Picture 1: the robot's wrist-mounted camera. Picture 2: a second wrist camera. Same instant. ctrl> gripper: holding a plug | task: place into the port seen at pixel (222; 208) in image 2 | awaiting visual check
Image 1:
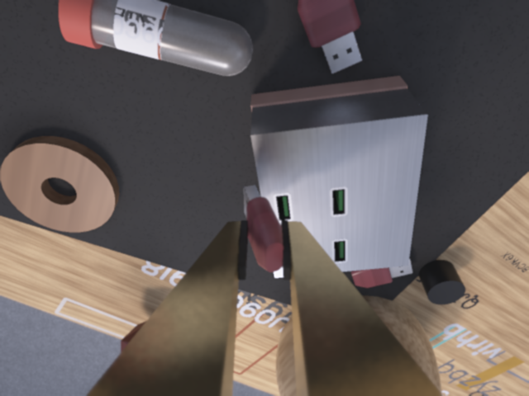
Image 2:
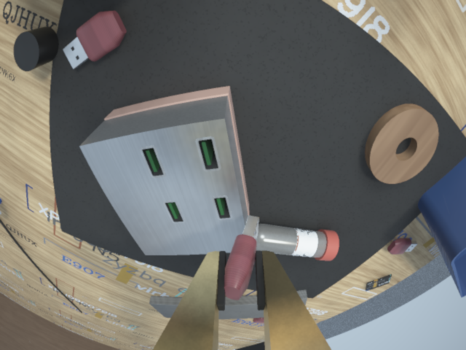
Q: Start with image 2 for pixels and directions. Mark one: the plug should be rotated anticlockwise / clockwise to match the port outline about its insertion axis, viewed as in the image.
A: anticlockwise

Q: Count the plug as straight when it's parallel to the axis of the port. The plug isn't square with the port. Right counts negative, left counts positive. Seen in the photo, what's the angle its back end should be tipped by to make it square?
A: -15°

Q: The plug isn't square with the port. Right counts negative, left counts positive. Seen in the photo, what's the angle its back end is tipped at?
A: 15°

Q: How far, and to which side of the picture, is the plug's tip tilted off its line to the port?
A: 15° to the right

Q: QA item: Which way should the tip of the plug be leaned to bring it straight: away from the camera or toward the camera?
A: The tip should be leaned 2° away from the camera.

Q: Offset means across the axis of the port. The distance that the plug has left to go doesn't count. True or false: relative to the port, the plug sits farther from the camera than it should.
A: True

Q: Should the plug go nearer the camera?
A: Yes

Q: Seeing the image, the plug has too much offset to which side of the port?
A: The right

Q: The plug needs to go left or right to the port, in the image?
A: Left
